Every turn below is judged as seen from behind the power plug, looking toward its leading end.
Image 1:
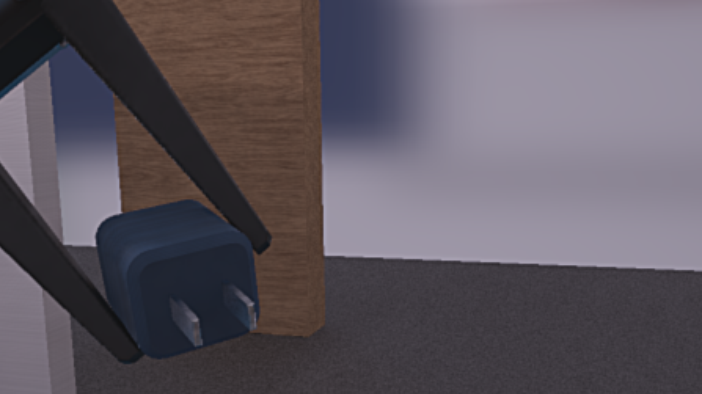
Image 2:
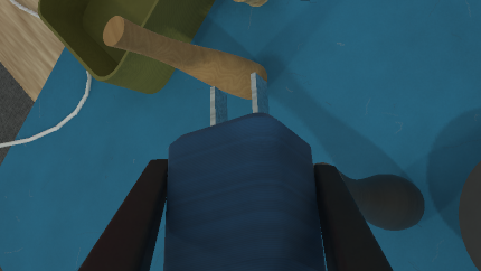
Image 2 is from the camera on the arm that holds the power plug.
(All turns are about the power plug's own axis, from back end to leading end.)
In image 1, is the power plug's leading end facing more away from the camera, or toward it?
Toward
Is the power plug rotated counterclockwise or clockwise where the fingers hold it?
Counterclockwise
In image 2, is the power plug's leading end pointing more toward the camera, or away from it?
Away
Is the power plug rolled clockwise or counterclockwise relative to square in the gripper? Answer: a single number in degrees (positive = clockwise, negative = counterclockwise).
-31
